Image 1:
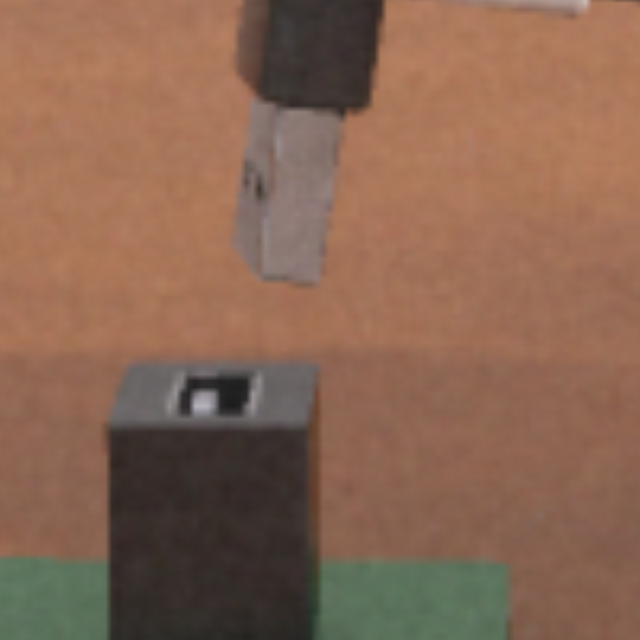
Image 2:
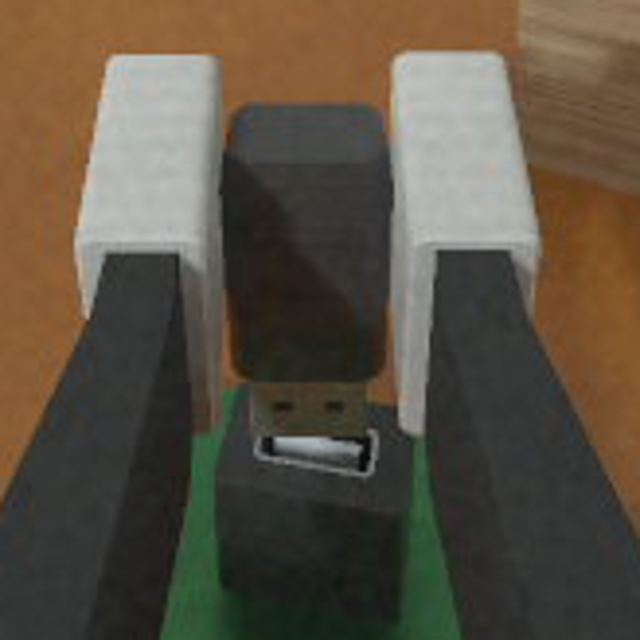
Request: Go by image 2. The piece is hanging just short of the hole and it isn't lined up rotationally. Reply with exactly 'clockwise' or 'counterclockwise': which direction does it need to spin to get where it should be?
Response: clockwise
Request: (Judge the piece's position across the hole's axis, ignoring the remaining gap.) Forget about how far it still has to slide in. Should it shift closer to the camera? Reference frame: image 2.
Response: No
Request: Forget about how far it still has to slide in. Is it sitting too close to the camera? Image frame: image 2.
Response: Yes
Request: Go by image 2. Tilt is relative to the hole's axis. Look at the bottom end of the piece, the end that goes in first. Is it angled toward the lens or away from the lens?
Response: away
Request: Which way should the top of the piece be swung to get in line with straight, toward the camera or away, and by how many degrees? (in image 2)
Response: Away from the camera, 8°
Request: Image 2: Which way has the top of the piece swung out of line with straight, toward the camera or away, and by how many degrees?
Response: Toward the camera, 8°
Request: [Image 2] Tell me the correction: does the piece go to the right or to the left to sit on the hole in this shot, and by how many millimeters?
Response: To the right, 0.8 millimeters
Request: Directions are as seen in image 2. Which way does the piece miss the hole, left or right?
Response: left
